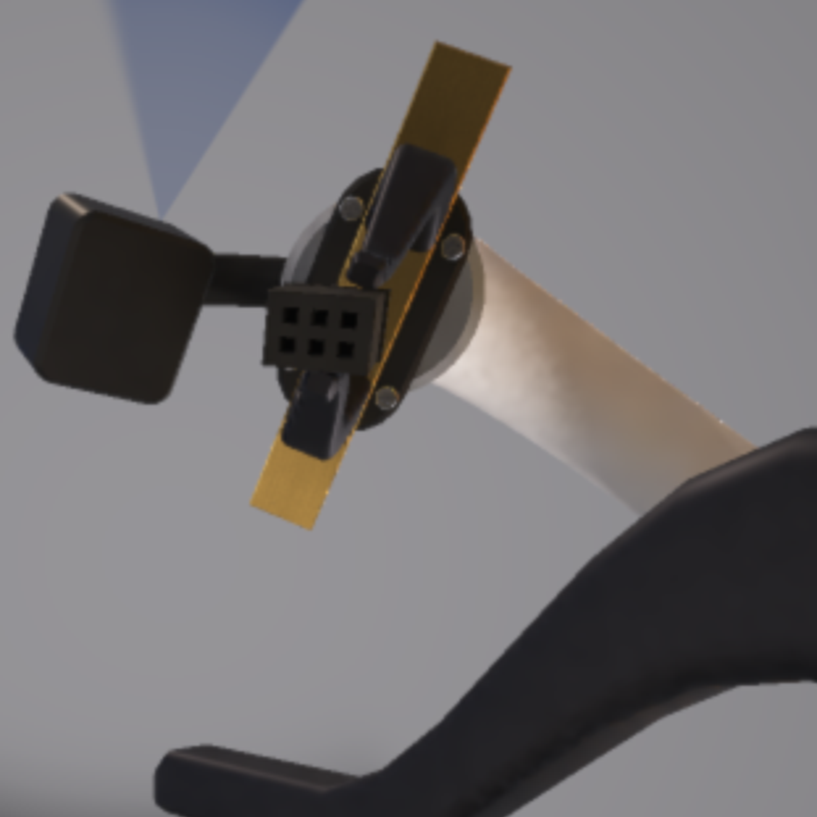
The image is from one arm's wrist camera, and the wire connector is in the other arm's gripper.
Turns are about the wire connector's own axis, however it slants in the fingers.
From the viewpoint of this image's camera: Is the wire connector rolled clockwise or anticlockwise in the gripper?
anticlockwise

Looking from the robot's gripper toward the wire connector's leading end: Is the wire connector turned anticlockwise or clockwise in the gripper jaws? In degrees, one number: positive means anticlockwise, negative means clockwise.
-16

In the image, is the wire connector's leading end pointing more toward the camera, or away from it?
toward

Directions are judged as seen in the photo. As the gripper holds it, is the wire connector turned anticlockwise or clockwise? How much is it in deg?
anticlockwise, 16°

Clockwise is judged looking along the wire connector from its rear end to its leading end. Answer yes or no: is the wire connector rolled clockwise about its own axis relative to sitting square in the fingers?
yes
